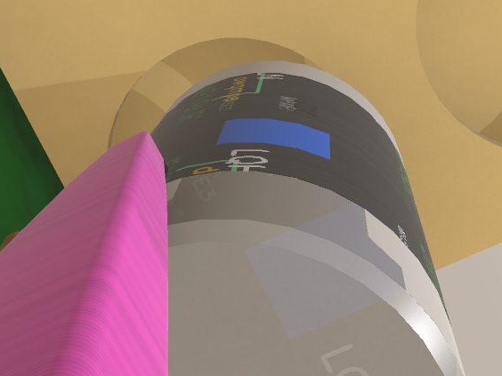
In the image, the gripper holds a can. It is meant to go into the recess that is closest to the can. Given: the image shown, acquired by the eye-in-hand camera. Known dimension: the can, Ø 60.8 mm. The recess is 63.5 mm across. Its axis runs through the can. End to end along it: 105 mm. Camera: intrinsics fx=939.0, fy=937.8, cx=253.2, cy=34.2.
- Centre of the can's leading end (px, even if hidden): [272, 187]
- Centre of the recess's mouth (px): [236, 167]
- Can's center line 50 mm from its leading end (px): [258, 277]
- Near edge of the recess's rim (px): [265, 41]
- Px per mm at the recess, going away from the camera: 4.0
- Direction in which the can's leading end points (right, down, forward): [0.07, -0.16, 0.98]
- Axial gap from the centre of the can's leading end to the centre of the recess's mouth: 7 mm
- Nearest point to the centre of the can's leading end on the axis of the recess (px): [234, 177]
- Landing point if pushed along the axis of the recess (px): [274, 177]

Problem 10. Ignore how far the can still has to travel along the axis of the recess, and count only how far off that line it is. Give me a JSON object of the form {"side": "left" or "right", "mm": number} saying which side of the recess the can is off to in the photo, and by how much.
{"side": "right", "mm": 9}

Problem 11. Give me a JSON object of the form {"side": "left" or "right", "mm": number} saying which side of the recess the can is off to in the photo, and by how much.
{"side": "right", "mm": 9}

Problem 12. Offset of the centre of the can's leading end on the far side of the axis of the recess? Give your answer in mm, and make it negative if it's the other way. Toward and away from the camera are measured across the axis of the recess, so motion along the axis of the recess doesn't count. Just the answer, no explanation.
0

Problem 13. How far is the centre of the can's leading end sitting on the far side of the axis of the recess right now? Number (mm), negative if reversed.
0

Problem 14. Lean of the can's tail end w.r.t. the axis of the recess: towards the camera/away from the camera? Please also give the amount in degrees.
0 deg
